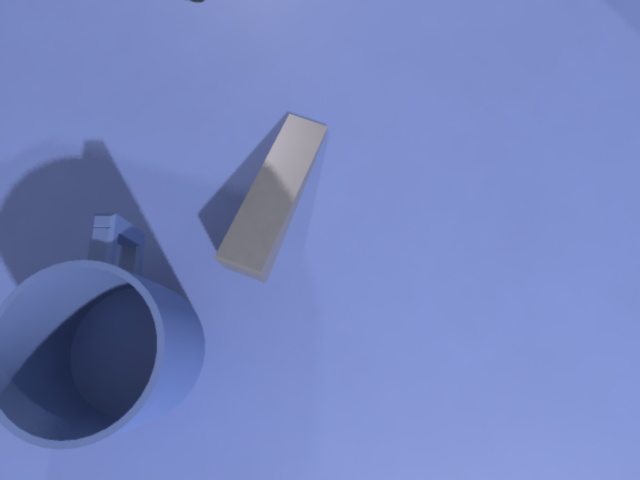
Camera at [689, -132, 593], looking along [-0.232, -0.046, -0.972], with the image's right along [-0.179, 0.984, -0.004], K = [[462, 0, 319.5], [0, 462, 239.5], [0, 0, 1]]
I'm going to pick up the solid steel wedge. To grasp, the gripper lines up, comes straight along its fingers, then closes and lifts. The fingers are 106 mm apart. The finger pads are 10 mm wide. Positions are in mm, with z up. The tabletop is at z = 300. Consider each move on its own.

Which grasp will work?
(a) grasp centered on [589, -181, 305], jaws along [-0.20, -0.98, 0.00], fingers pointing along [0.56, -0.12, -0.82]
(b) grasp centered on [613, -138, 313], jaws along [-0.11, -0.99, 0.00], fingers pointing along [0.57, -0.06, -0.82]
(a)
